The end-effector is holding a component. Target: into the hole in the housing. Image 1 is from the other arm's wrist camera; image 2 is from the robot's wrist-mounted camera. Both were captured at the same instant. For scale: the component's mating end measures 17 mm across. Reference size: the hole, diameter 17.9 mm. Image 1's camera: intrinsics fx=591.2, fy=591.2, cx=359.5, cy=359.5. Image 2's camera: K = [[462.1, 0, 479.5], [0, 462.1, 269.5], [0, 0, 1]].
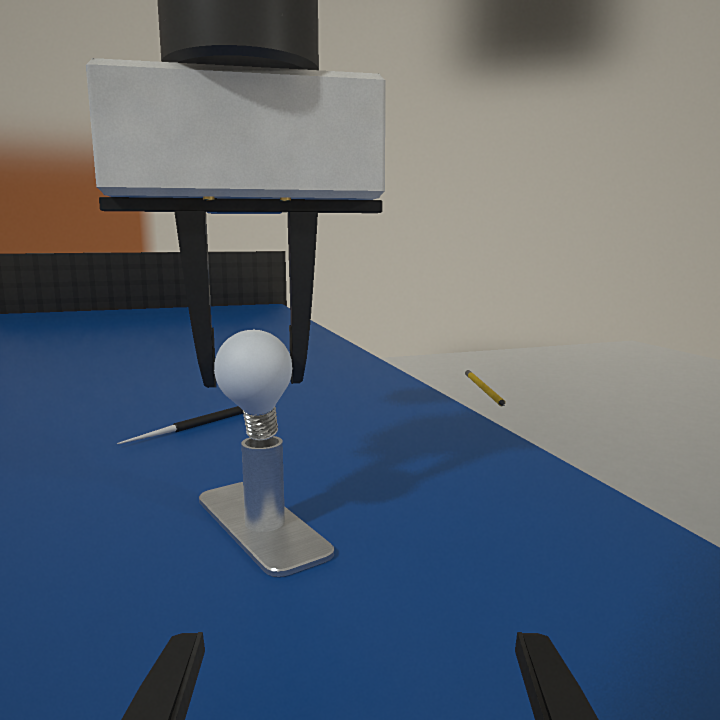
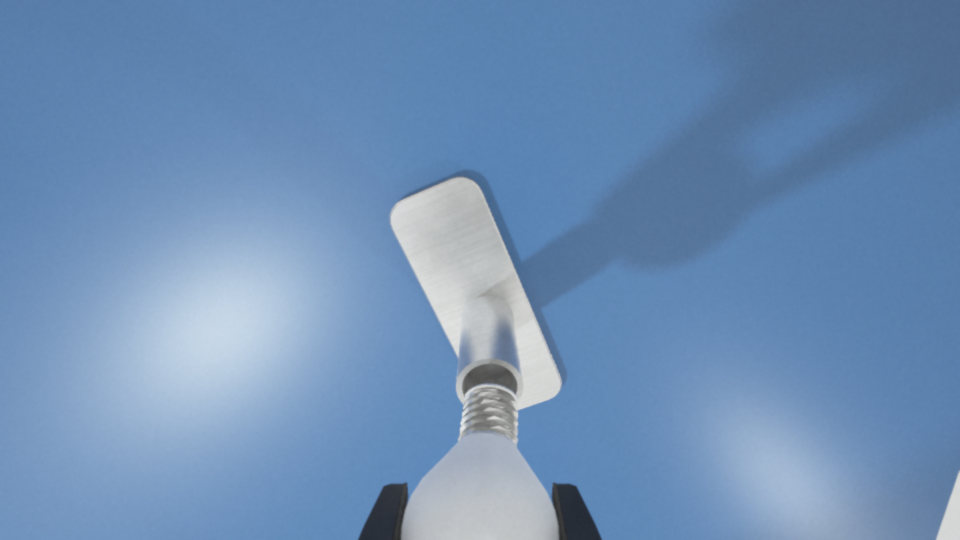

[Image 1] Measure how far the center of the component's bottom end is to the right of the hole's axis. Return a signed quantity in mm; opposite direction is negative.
+0.4
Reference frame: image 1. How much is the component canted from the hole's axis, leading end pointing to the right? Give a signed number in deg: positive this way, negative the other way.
+5
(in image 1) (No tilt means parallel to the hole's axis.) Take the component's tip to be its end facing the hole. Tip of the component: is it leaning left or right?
Right.
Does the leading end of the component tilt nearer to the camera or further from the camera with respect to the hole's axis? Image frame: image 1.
Further
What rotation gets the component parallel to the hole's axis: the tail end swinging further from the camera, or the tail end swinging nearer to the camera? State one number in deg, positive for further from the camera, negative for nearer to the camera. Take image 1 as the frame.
+17
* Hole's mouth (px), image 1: (262, 442)
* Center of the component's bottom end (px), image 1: (262, 431)
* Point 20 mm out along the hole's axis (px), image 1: (260, 405)
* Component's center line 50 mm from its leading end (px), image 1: (251, 348)
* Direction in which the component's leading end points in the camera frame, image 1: [0.03, 0.87, 0.50]
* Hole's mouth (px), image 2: (489, 387)
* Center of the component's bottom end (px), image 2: (491, 399)
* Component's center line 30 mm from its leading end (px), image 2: (483, 496)
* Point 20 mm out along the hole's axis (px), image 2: (491, 430)
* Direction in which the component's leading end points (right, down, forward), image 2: [0.09, -0.63, 0.77]
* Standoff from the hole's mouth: 5.9 mm
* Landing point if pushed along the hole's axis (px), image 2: (491, 387)
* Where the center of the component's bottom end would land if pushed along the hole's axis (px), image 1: (262, 441)
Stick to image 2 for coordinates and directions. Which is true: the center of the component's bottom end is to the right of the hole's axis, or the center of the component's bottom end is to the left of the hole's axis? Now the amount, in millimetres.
Right, 0.4 mm
